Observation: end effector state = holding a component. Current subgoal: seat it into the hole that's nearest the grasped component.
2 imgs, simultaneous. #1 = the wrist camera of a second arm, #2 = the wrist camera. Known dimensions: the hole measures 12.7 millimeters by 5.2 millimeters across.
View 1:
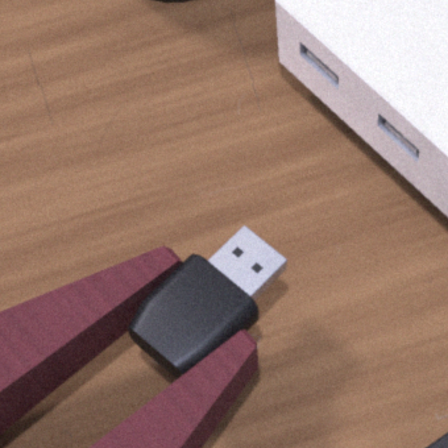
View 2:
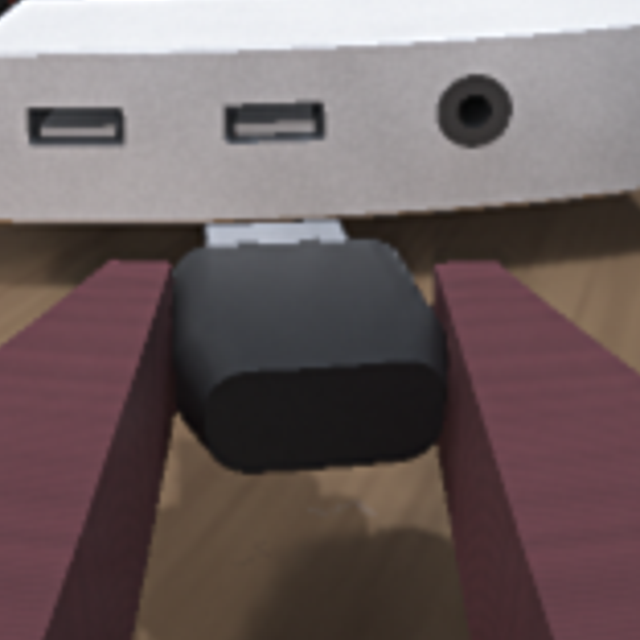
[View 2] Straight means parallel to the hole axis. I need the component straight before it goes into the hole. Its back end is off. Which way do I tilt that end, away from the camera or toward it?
Away from the camera.
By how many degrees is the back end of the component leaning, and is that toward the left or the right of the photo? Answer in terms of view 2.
6°, toward the right.
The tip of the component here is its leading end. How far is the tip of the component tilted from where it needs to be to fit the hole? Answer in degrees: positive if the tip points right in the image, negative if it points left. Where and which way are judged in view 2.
-6°
